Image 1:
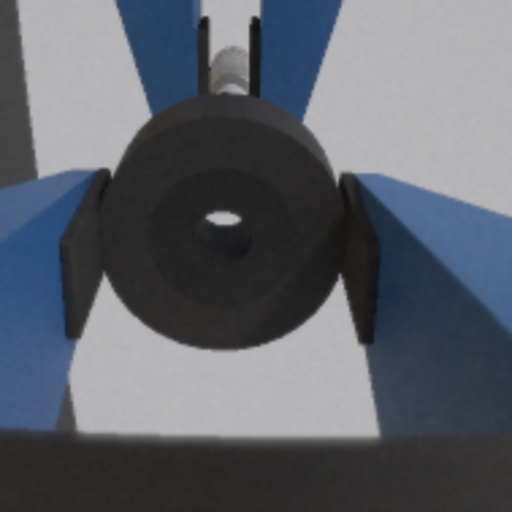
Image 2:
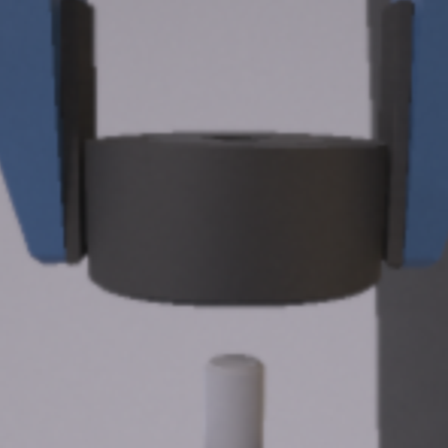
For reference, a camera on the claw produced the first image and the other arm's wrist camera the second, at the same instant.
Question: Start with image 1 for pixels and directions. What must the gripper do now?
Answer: It's lined up and straight, so slide it straight on.
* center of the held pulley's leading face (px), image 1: (224, 201)
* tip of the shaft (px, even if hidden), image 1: (226, 181)
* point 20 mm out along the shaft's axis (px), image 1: (223, 222)
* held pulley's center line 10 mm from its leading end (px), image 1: (223, 223)
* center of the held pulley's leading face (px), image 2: (234, 276)
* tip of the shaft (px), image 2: (234, 360)
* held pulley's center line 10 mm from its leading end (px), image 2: (235, 193)
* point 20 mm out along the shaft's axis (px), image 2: (235, 196)
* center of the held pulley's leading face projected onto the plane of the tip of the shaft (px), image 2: (234, 360)
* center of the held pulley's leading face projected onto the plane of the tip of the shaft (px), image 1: (226, 181)
